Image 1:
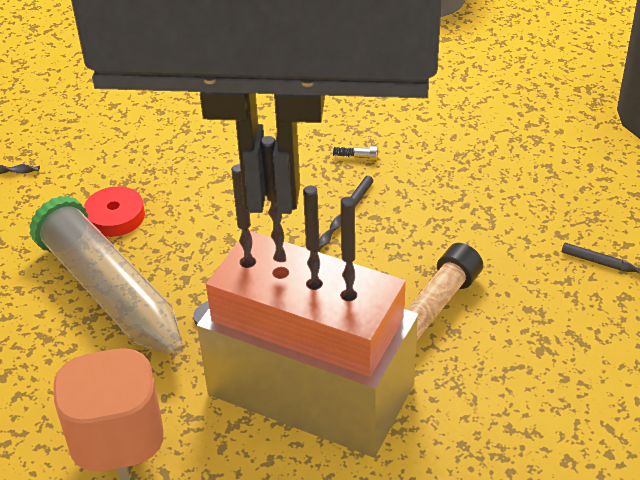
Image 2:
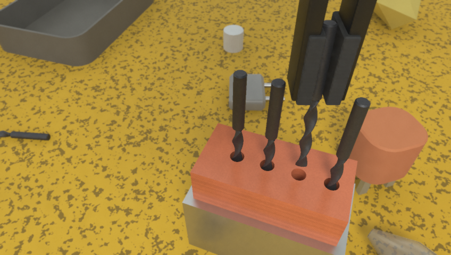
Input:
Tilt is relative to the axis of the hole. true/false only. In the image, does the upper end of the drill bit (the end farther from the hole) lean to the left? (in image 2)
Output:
true

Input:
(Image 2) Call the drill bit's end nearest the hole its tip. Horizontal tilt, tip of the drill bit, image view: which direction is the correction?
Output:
Left

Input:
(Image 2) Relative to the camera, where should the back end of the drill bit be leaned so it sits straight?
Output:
Toward the camera

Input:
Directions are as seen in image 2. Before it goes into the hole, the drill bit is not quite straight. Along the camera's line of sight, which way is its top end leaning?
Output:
Away from the camera

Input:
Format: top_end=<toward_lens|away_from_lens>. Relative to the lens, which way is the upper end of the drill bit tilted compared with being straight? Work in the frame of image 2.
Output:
top_end=away_from_lens
